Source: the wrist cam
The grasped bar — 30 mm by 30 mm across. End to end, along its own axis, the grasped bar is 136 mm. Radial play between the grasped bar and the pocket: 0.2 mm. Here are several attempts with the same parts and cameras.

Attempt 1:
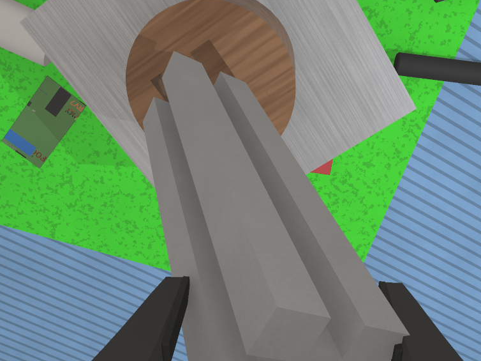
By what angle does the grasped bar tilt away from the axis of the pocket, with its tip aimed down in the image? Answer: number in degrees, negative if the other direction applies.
-9

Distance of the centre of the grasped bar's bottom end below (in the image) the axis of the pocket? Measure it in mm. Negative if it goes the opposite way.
0

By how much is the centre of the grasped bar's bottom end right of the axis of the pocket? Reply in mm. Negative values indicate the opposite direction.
0

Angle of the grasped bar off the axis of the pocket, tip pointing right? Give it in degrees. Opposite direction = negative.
-17

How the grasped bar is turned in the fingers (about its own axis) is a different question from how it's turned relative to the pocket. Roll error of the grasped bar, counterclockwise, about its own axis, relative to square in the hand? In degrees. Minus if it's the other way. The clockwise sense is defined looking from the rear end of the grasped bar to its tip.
-28

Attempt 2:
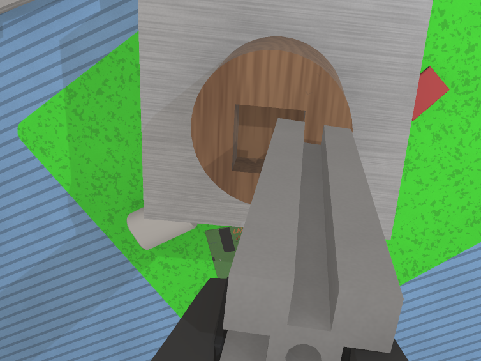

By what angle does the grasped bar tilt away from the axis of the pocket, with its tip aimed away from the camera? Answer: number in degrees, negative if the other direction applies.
3

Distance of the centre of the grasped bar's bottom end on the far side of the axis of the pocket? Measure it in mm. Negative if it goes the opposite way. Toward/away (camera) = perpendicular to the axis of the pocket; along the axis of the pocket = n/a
1

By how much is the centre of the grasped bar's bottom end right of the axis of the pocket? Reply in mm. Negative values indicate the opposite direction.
18

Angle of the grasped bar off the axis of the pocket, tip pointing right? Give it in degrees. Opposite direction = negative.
1

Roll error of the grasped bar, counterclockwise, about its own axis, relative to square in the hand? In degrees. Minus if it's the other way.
-7

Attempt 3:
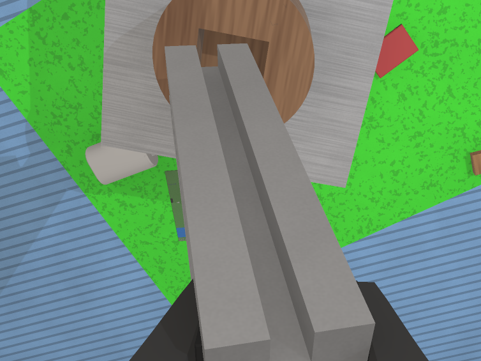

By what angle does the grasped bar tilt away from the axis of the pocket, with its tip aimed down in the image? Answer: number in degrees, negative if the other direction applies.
-11

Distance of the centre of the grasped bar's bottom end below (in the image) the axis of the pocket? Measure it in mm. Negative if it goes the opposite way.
-2

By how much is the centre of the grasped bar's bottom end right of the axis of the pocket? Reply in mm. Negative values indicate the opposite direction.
-4

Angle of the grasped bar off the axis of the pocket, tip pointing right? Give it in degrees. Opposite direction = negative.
-13

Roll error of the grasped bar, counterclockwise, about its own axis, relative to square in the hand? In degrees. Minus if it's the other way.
-1

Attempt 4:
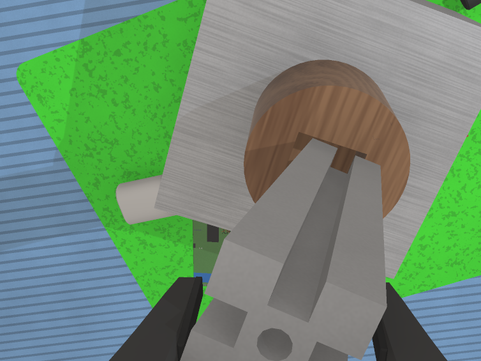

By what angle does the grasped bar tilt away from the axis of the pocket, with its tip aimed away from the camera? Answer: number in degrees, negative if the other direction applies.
13

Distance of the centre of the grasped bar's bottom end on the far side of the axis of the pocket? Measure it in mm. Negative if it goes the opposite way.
3

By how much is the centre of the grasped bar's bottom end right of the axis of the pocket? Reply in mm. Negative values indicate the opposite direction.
5

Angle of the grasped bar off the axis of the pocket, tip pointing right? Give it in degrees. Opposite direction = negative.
6

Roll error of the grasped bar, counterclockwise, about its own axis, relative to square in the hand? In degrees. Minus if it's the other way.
-19

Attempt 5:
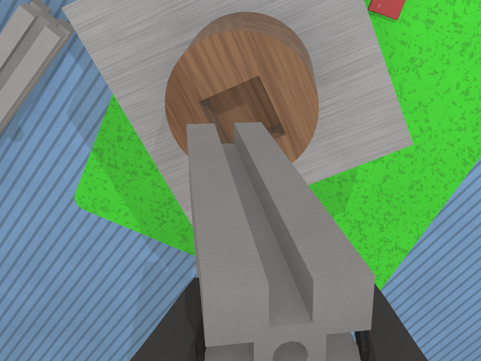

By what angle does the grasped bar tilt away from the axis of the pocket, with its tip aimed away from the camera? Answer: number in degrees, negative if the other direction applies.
11

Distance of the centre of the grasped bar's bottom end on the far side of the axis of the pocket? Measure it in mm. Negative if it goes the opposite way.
7

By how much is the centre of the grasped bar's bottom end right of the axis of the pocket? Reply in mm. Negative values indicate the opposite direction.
-4

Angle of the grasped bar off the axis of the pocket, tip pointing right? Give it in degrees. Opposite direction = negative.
-8

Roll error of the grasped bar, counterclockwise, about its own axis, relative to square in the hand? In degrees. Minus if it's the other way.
1

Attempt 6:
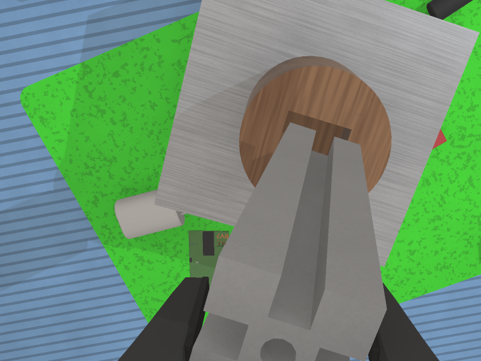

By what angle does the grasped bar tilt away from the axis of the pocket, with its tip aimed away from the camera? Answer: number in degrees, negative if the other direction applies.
4

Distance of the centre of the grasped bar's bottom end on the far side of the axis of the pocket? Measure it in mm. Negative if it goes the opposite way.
0

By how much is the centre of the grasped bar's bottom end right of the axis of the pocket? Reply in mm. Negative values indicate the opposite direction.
0

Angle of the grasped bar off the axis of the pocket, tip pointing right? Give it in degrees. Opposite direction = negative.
6

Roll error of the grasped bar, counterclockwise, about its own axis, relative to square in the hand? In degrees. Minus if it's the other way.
-15
